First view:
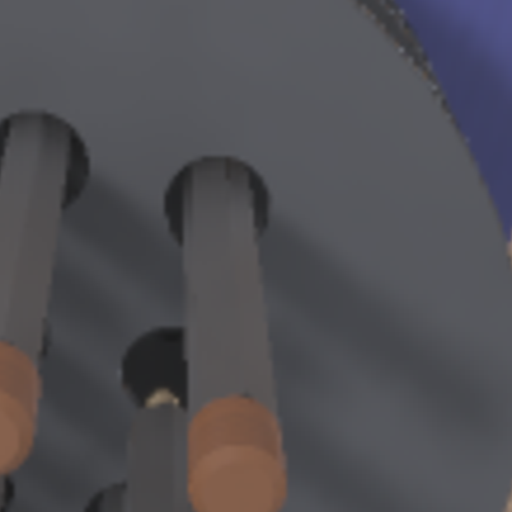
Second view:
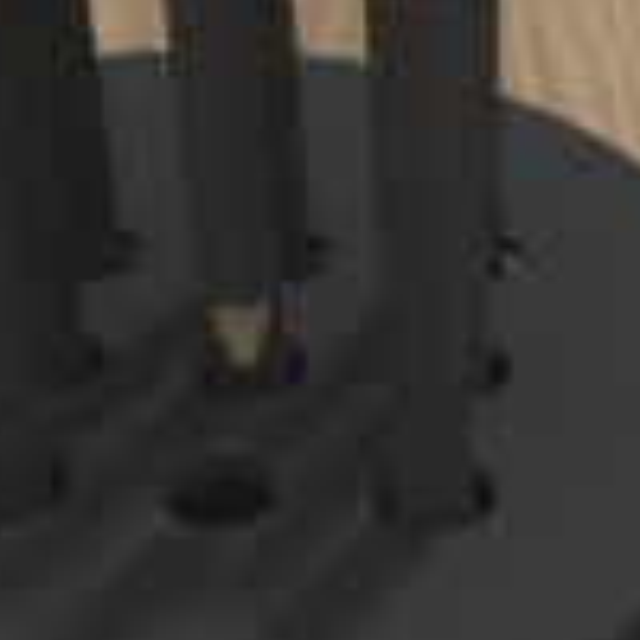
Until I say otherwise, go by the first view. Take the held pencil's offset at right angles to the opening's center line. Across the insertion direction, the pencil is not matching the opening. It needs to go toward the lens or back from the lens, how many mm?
Back from the lens, 3.4 mm.
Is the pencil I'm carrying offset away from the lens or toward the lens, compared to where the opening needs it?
It's offset toward the lens.
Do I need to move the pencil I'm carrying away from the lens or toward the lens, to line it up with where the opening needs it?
I need to move it away from the lens.
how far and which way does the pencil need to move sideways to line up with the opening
0.9 mm right
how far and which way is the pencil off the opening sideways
0.9 mm left
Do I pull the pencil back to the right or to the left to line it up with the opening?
right
